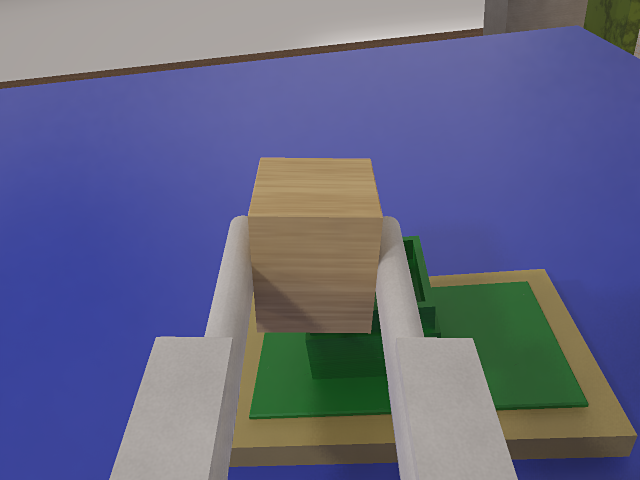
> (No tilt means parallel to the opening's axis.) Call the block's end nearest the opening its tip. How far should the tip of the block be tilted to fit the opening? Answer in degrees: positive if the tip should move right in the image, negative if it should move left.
+8°

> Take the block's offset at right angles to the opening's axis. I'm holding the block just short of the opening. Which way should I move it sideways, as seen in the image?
Right.

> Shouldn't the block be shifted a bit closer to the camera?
No

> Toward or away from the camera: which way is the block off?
Toward the camera

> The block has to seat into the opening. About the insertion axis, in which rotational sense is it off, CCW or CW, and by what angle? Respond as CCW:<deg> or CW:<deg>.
CCW:3
